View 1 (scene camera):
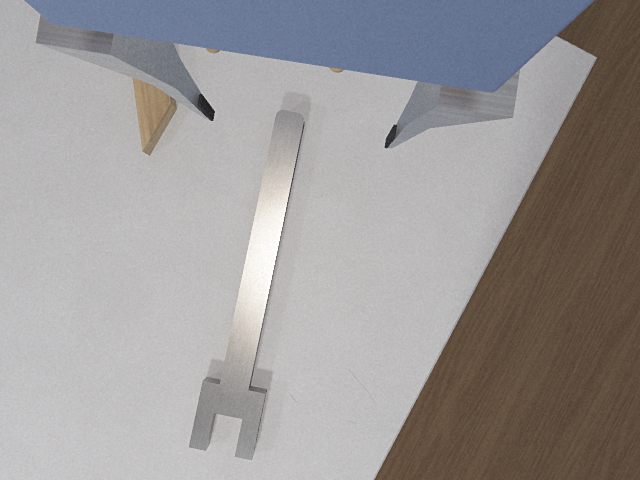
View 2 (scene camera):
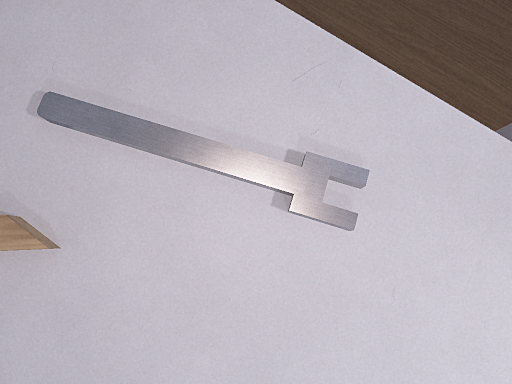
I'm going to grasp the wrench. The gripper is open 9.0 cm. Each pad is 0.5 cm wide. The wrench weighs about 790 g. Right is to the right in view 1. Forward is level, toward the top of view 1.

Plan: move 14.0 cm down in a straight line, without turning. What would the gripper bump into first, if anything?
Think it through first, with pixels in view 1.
Path of the gripper's tip: [299, 129] to [306, 172]
Height above the table: 15.5 cm to 1.5 cm
Nothing is in the way.
Answer: Nothing
